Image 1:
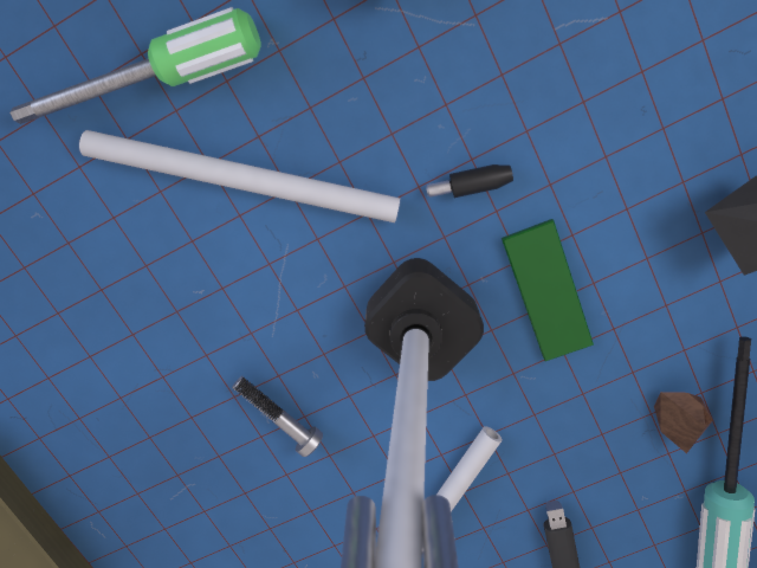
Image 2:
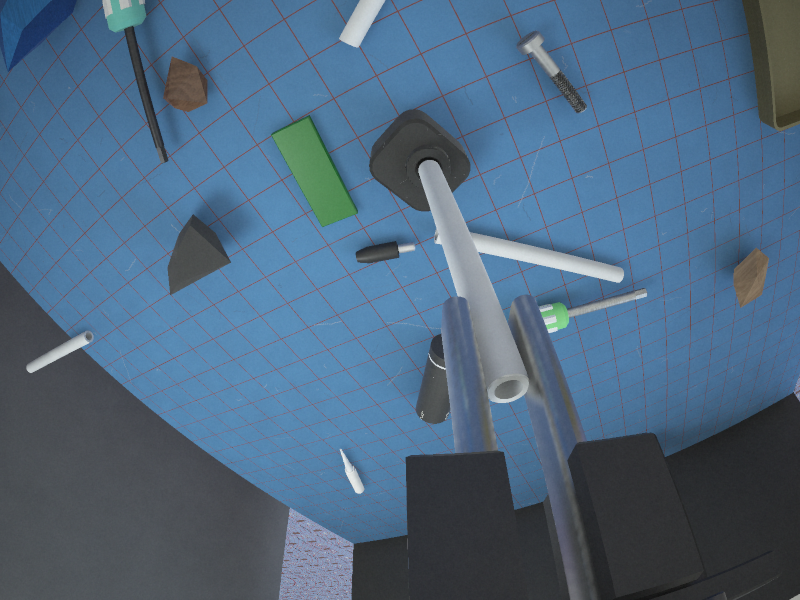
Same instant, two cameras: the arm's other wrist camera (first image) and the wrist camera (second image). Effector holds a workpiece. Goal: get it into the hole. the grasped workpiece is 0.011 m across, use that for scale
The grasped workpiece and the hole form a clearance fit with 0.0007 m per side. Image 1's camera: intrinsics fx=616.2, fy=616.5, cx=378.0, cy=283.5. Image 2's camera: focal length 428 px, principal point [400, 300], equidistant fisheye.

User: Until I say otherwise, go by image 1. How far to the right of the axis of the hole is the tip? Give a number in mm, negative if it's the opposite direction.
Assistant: -0.2
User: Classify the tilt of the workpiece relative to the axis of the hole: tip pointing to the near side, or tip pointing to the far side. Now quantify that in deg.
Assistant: 1 degree to the far side
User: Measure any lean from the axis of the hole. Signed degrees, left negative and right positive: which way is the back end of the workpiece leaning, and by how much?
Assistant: -4°
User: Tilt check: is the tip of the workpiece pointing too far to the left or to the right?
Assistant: right
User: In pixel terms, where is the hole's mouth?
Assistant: [416, 338]
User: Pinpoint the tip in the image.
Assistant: [415, 340]
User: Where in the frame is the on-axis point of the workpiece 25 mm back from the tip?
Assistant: [413, 366]
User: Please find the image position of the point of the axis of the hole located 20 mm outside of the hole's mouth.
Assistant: [418, 358]
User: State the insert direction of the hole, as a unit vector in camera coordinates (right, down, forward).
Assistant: [0.02, -0.32, 0.95]
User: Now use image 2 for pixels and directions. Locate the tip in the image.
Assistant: [429, 170]
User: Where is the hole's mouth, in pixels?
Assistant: [428, 169]
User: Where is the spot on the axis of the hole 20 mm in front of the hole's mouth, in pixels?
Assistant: [431, 184]
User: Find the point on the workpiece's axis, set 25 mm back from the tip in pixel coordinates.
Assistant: [437, 190]
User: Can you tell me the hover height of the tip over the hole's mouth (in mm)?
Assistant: 2.0
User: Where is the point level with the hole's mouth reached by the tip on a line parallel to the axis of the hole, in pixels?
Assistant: [429, 168]
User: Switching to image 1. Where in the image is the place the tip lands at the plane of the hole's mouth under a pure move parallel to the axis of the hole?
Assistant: [415, 338]
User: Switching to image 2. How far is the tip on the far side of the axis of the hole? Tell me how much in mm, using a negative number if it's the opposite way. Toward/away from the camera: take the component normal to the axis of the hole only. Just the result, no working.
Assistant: -0.3
